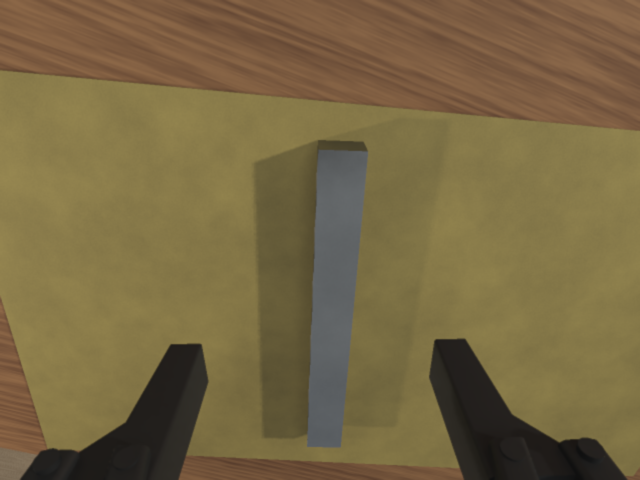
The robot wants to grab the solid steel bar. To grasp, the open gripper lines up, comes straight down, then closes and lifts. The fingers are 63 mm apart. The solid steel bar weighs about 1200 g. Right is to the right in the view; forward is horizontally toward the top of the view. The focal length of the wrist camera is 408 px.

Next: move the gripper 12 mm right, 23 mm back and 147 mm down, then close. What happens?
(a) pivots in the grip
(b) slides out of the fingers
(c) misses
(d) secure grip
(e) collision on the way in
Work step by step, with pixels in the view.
Open fingertips: (285, 222) and (385, 220)
Their height above the table: 13 mm
Way in: clear.
The fingers overlap it by 10 mm from their tips.
Width at the pads: 27 mm
Once gripped, the pads press on it head-on.
Weight: about 1200 g
Center of mass: (331, 317), 76 mm horizontally from the middle of where it's gripped
That's more twist than the pads can resist.
Answer: a

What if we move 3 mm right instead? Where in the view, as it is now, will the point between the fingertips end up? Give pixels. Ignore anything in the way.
(330, 361)

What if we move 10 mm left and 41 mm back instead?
(286, 459)

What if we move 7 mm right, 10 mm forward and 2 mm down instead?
(344, 329)

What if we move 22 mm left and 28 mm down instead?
(251, 303)
